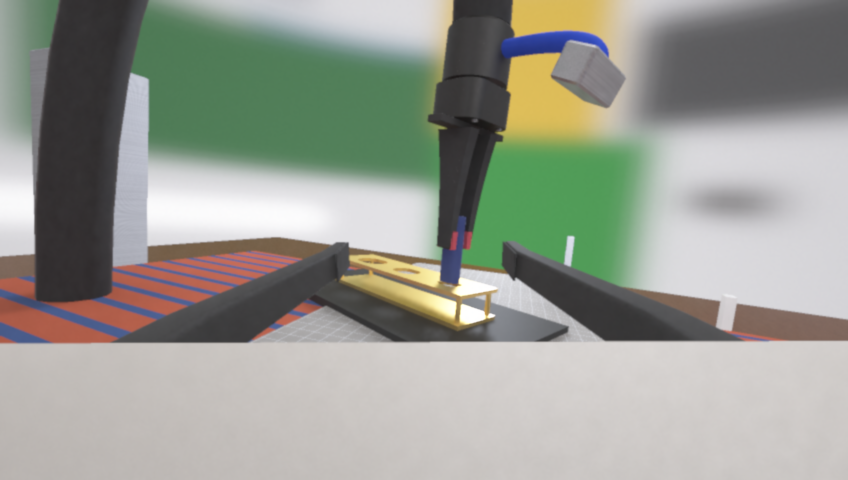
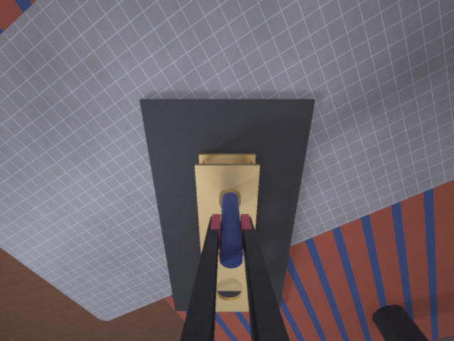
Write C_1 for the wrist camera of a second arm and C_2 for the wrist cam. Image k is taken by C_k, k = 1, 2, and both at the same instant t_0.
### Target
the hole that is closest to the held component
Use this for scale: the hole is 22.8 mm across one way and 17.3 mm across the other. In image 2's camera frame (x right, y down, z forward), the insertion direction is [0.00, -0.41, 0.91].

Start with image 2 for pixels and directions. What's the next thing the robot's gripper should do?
It's lined up and straight, so slide it straight in.

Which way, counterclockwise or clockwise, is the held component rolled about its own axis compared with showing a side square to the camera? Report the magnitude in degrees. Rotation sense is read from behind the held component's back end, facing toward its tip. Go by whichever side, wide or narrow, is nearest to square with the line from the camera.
Clockwise, 1 degree

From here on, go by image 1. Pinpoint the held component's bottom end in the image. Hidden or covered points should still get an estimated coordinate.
(449, 281)

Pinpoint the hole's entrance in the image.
(449, 283)

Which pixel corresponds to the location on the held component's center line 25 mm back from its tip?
(451, 254)

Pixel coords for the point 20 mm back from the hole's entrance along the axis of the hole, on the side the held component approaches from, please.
(451, 262)

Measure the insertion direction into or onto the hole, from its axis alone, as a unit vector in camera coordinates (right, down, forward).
[-0.09, 0.99, 0.10]

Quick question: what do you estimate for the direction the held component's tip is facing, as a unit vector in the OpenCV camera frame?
[-0.09, 0.99, 0.10]

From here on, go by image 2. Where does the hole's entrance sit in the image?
(230, 199)

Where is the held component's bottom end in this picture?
(230, 201)

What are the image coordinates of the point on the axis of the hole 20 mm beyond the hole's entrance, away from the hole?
(230, 213)

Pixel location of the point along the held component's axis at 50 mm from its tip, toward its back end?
(230, 243)

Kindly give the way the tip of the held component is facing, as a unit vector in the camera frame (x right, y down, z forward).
[0.00, -0.41, 0.91]

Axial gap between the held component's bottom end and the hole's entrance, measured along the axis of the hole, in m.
0.002 m

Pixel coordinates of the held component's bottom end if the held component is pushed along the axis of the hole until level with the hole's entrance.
(230, 200)

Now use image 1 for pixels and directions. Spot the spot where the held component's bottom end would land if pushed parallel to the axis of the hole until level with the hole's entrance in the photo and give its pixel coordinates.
(449, 283)
